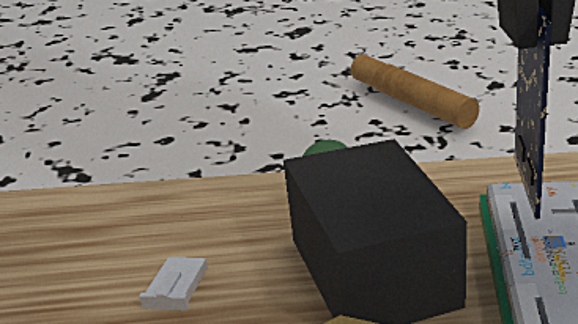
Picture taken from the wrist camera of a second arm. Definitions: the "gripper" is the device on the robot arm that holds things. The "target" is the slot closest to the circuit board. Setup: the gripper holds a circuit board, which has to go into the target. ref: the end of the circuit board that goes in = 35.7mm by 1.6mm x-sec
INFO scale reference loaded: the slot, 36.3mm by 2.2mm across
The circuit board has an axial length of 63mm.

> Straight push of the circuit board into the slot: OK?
No. Swing the circuit board's back end 4.0° farther from the camera, pivoting on its tip. Roll it 2.4° clockwise, as seen from its back end. Shift the circuit board 0.14 cm left and 0.51 cm farther from the camera. Then slide it straight in.

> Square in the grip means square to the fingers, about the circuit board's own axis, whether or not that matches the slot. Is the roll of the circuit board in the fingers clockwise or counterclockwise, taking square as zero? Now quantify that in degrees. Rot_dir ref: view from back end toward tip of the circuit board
Clockwise, 8.2°
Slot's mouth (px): x=519, y=228
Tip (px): x=526, y=187
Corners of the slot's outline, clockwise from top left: x=509, y=201, x=515, y=201, x=531, y=258, x=524, y=258
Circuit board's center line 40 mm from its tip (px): x=531, y=76
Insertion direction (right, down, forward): [-0.03, 0.84, 0.55]
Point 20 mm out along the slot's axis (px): x=522, y=178
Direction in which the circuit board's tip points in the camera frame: [0.00, 0.80, 0.60]
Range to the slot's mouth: 27.0 cm
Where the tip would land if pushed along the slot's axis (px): x=523, y=236
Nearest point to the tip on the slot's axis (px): x=522, y=179
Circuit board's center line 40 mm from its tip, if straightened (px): x=534, y=72
